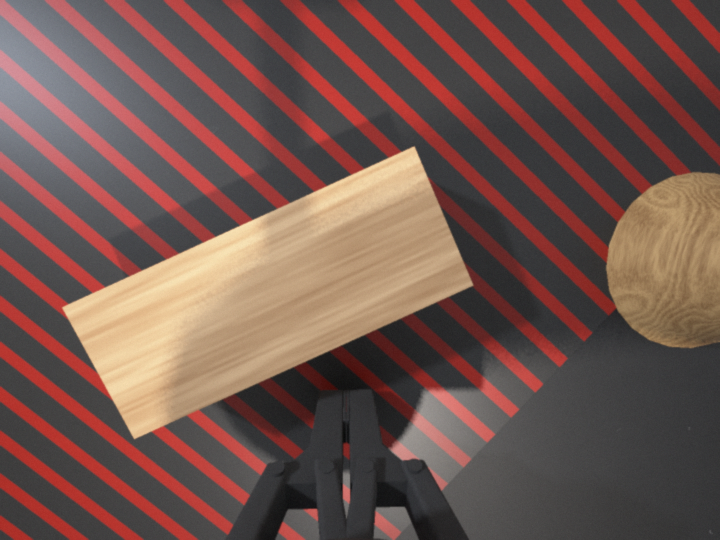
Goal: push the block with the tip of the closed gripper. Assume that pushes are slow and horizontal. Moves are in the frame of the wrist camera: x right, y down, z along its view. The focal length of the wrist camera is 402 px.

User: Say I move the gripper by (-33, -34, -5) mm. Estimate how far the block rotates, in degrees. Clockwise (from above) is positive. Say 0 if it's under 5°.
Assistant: 21
